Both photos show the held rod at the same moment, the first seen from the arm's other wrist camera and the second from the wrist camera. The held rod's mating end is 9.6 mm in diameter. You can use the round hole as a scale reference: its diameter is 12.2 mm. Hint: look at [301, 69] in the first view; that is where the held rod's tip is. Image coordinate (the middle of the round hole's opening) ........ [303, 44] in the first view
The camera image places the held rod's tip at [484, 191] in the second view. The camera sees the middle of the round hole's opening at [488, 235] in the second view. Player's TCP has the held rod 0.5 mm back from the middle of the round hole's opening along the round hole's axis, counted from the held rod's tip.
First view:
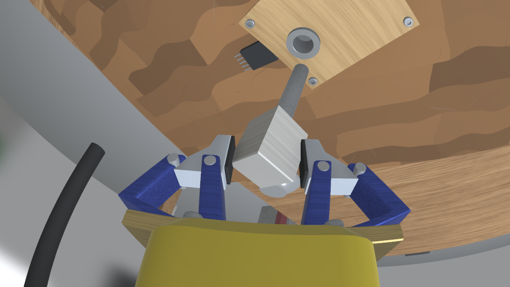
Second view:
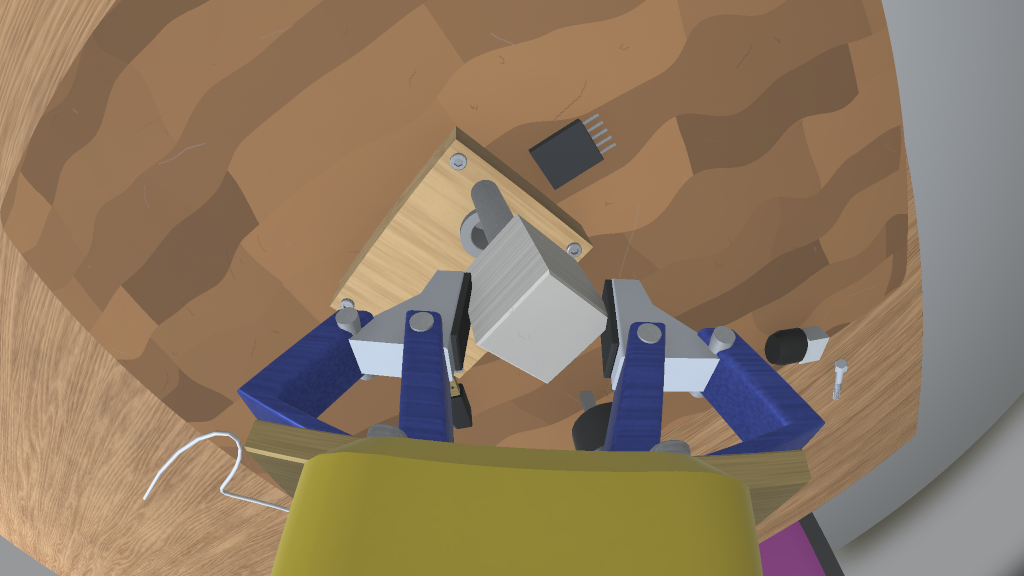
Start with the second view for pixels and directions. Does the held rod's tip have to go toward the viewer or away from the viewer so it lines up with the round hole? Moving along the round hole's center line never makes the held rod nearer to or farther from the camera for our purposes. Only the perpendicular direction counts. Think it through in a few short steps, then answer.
The second view: tip at [484, 191], round hole at [488, 235]
The first view: tip at [301, 69], round hole at [303, 44]
Let g be the gap along the axis, d the offset away from the second view's camera, and s the offset to the right in the second view
s ≈ 0.8 mm
In the second view it looks -15.1 mm out along the axis: 0.45 g + 0.89 d = -15.1
In the first view it looks 15.4 mm out along the axis: 0.46 g - 0.88 d + 0.16 s = 15.4
Solving: g = 0.4 mm, d = -17.2 mm
Answer: away
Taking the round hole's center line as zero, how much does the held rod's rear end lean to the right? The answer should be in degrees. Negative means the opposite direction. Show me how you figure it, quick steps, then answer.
Tip at [484, 191]
50 mm back along its center line: [516, 262]
If it were straight, that would be at [495, 264]
The difference has a component of 21.6 px to the right
At about 4.08 px/mm, that's 21.6 / 4.08 = 5.3 mm
Its rear end leans asin(5.3 / 50) = 6° that way, so its tip points to the left
Answer: +6
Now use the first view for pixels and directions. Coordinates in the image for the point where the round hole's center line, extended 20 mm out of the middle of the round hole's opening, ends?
[299, 61]
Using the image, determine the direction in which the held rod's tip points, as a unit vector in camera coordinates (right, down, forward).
[0.35, -0.75, 0.56]
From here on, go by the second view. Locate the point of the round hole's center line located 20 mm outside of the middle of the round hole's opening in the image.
[492, 263]
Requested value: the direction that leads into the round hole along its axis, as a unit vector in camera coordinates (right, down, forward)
[-0.11, -0.54, 0.83]
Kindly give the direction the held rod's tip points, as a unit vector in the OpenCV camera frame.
[-0.21, -0.53, 0.82]
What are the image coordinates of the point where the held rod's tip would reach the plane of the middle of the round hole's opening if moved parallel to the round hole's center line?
[484, 191]
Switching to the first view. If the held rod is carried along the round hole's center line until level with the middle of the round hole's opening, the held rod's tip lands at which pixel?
[301, 68]
